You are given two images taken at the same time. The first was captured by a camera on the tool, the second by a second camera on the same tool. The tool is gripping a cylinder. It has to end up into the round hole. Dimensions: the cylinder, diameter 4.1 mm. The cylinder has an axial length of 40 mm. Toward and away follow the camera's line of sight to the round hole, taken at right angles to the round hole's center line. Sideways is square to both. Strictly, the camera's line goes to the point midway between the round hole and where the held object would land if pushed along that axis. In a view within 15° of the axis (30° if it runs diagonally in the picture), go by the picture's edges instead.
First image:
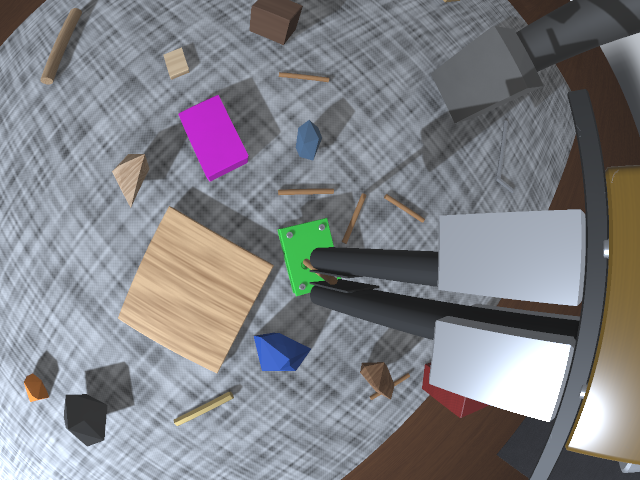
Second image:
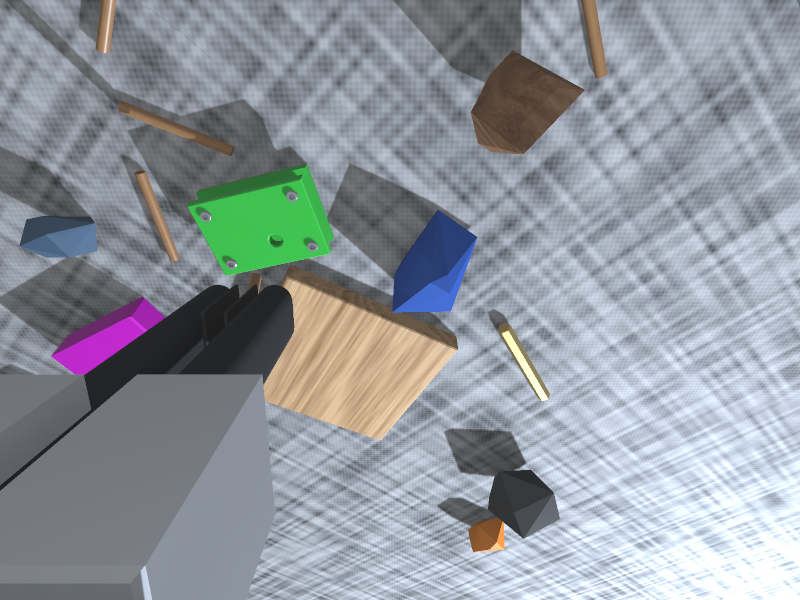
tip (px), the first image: [306, 261]
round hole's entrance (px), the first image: [305, 264]
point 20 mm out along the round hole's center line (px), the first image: [312, 267]
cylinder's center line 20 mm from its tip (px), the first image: [318, 270]
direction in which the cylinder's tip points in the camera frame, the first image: [-0.36, -0.15, 0.92]
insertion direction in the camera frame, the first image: [-0.25, -0.01, 0.97]
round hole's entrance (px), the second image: [275, 240]
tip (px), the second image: [255, 277]
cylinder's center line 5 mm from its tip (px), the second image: [254, 284]
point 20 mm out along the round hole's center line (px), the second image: [264, 268]
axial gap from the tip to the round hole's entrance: 20.8 mm
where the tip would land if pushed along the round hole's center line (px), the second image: [267, 248]
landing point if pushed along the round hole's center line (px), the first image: [299, 259]

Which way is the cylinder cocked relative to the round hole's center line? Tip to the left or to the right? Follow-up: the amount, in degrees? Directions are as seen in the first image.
7 degrees left

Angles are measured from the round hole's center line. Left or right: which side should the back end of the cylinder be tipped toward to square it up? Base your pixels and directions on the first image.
Left

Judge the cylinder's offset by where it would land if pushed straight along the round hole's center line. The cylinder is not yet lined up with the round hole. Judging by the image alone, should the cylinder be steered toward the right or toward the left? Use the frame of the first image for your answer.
Toward the right

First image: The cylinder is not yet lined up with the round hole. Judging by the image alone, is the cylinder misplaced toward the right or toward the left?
Toward the left

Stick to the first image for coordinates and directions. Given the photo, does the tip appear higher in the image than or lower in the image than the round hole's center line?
higher

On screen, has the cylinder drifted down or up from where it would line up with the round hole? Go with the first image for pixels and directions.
Up

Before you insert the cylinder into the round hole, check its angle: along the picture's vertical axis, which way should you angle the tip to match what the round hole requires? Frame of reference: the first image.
Down

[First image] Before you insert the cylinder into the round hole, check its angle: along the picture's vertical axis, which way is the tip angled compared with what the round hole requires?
Up

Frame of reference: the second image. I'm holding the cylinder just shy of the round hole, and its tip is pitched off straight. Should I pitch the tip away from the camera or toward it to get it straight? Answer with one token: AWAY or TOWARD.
TOWARD

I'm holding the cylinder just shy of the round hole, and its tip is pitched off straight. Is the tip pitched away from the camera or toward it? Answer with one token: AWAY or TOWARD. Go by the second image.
AWAY

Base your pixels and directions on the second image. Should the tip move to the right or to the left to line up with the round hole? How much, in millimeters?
1.6 mm right

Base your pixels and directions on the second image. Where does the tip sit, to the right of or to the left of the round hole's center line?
left
